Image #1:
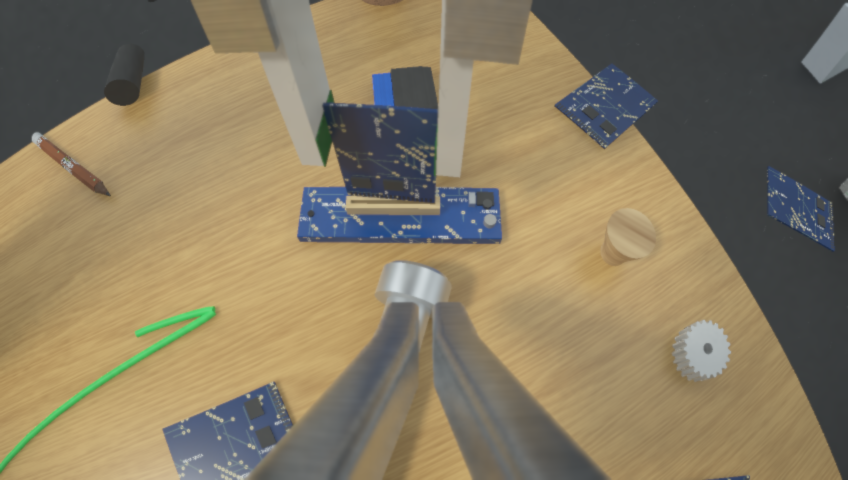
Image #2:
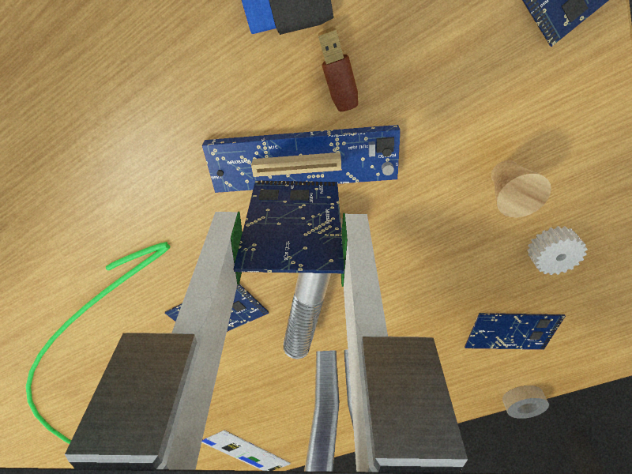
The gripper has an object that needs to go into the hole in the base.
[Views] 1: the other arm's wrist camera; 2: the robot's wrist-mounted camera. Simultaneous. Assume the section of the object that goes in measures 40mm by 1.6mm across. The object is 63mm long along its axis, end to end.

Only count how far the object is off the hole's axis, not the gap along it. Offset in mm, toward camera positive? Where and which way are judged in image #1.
2.9 mm
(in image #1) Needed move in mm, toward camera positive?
-2.9 mm
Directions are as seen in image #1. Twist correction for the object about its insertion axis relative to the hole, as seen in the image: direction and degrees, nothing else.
counterclockwise 6°
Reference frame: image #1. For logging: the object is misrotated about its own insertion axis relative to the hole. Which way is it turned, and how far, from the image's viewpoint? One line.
clockwise 6 degrees
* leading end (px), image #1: (391, 197)
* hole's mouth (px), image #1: (392, 202)
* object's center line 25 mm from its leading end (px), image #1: (387, 167)
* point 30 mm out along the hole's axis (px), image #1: (389, 167)
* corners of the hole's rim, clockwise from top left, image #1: (350, 199), (435, 200), (435, 204), (350, 203)
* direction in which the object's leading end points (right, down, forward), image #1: [0.00, 0.41, 0.91]
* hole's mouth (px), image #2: (296, 167)
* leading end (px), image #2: (296, 182)
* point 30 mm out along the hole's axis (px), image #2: (294, 200)
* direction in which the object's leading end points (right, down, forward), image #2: [0.00, -0.62, 0.79]
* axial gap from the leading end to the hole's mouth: 0.0093 m
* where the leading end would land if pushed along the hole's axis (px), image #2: (297, 173)
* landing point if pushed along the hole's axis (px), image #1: (392, 207)
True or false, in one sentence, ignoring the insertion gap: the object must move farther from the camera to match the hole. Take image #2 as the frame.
False, it must not move farther from the camera.
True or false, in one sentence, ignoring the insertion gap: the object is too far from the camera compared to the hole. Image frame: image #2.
True, it is too far from the camera.
